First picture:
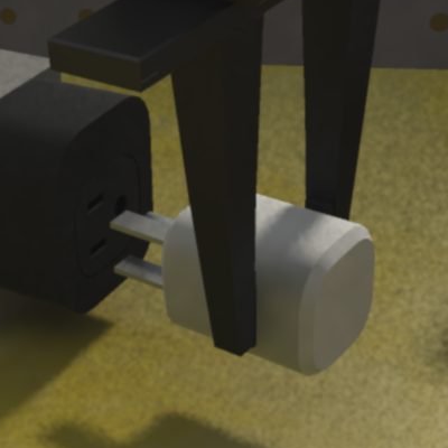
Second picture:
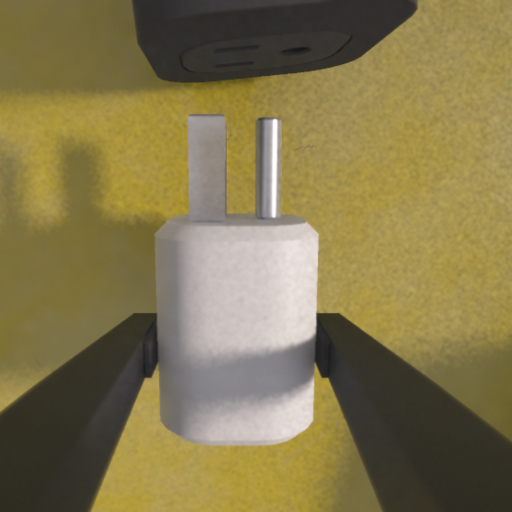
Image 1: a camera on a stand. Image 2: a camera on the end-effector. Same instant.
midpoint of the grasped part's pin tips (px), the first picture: (132, 231)
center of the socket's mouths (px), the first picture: (108, 216)
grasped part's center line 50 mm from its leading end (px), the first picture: (314, 294)
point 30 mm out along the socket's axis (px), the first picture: (215, 244)
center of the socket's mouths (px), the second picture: (263, 54)
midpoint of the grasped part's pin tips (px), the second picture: (236, 118)
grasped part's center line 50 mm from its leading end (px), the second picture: (236, 377)
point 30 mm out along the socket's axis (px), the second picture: (277, 219)
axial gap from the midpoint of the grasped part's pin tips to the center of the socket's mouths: 10.7 mm
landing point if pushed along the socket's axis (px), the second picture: (230, 56)
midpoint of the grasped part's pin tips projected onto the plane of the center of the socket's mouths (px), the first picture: (95, 221)

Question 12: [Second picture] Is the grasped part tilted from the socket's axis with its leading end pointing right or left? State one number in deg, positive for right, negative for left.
6

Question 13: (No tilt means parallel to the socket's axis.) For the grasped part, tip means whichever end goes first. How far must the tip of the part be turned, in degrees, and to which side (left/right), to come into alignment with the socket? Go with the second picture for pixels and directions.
6 degrees, left

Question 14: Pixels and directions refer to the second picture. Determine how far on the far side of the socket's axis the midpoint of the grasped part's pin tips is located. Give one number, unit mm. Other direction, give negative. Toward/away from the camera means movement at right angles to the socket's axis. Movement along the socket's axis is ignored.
-2.0

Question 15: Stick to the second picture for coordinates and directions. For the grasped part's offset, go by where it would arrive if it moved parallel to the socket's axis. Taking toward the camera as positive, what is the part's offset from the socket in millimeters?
2.0 mm

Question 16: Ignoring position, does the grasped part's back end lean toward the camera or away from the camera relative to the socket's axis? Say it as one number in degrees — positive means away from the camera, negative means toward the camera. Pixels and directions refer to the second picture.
0

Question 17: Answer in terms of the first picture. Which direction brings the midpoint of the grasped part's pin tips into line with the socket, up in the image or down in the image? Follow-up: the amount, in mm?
up, 2.1 mm

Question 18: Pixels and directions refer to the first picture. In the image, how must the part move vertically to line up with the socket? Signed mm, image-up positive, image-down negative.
+2.1 mm
